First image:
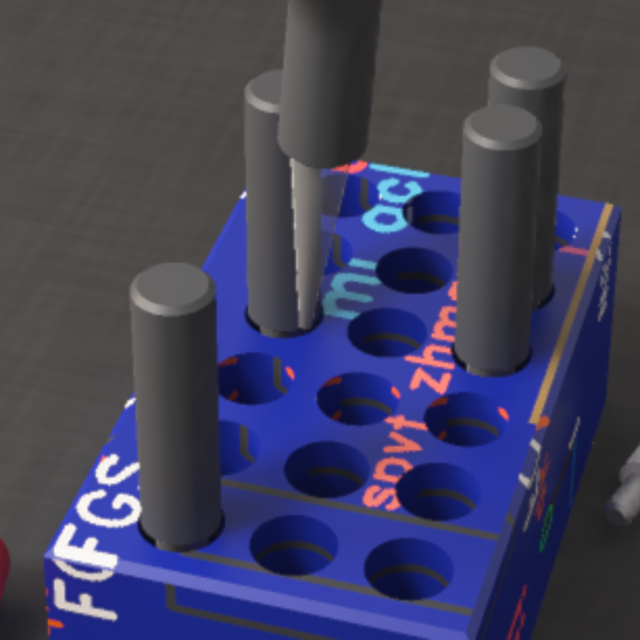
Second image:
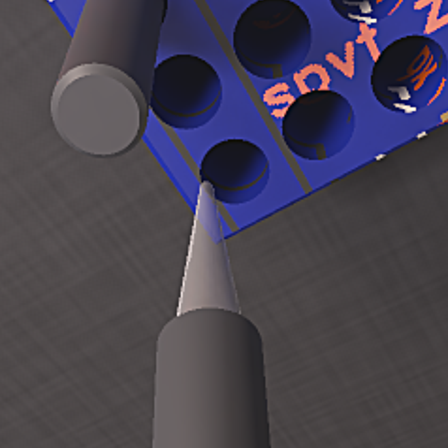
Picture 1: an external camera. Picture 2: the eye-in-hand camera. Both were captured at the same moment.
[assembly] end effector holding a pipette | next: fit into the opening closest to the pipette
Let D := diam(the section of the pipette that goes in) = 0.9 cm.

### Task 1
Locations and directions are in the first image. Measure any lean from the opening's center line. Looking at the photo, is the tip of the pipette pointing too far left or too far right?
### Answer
It's pointing too far left.
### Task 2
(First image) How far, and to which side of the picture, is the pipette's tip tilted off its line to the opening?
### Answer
4° to the left
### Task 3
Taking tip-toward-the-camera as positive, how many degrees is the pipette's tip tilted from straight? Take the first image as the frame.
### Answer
-3 degrees
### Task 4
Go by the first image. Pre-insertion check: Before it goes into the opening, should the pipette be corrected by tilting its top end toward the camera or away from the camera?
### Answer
Its top end should be tilted 3° away from the camera.
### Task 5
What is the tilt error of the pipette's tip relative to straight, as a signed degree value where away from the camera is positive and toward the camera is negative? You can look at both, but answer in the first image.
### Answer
+3°
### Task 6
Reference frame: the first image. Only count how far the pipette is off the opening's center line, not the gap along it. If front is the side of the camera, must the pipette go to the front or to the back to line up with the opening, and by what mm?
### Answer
To the front, 4.5 mm.
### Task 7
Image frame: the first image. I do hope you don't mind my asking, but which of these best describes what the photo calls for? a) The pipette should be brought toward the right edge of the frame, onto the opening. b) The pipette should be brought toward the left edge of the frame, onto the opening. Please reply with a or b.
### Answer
b
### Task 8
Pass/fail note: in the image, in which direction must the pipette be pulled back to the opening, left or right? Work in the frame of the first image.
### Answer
Left
